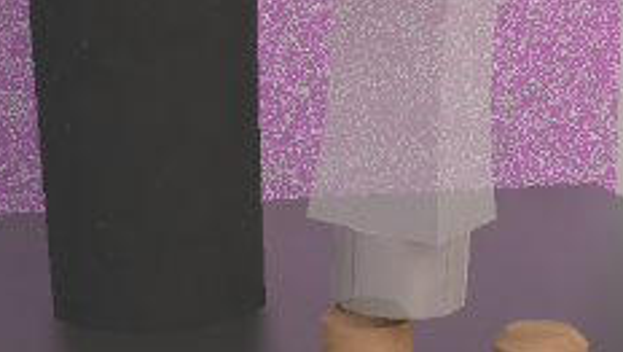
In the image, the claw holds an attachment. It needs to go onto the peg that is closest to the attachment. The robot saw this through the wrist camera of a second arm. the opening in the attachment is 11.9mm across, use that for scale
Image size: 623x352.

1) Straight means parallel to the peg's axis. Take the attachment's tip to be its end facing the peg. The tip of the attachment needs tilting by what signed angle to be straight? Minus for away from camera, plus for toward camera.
+4°
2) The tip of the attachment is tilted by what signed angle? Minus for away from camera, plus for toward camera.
-4°
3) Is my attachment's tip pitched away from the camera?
Yes.
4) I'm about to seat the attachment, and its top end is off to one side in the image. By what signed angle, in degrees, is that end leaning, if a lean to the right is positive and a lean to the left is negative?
4°
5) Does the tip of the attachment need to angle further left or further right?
Further right
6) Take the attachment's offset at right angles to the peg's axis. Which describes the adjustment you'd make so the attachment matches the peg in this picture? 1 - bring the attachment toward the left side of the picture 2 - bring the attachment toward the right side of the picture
1
